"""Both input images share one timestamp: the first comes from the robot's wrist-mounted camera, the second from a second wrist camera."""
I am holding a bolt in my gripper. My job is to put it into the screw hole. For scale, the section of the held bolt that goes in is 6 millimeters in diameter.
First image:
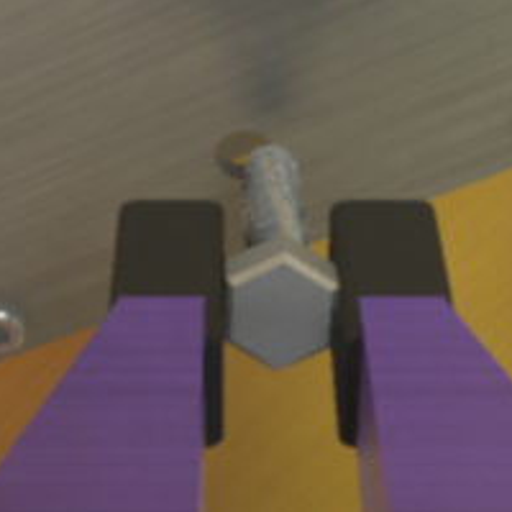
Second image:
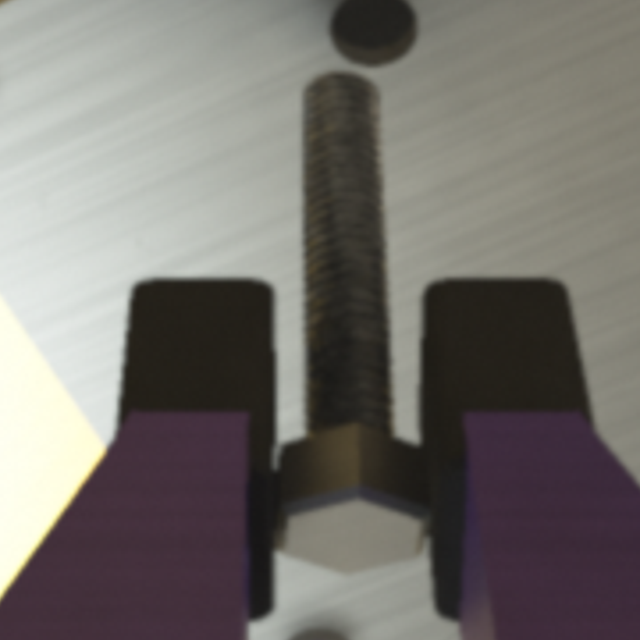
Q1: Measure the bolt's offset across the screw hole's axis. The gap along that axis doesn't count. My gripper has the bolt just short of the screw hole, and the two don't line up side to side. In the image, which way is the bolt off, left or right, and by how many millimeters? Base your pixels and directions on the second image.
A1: Left, 3 mm

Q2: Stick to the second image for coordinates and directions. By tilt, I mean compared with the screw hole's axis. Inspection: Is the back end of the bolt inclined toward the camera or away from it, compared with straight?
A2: The back end is inclined 19° away from the camera.

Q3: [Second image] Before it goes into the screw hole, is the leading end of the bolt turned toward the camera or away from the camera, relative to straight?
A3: toward

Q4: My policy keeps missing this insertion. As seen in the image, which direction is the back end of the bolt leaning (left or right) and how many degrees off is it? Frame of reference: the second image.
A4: Left, 3 degrees

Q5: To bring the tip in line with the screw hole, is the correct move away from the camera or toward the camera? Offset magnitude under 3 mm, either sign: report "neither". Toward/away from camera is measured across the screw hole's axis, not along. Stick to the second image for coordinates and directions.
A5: neither

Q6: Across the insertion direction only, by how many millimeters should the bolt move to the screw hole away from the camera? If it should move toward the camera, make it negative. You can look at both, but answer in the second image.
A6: -2 mm
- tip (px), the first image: [269, 171]
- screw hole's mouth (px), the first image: [244, 155]
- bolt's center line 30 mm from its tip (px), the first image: [278, 287]
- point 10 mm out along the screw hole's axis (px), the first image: [244, 214]
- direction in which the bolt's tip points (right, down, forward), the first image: [0.00, -0.17, 0.99]
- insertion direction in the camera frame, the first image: [0.01, -0.48, 0.88]
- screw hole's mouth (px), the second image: [373, 28]
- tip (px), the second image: [340, 94]
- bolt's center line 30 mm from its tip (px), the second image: [350, 455]
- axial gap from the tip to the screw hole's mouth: 6 mm
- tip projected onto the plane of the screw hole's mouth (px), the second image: [337, 55]
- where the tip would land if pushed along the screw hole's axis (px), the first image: [269, 138]

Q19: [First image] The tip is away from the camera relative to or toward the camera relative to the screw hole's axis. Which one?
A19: toward
